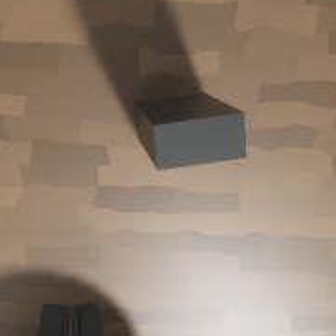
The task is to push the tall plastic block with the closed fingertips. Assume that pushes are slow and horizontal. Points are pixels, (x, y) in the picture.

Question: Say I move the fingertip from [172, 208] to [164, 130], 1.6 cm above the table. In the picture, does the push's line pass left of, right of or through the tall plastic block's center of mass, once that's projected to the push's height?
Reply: Left of it

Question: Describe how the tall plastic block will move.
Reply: It slides, and turns clockwise by about 15° (seen from above).
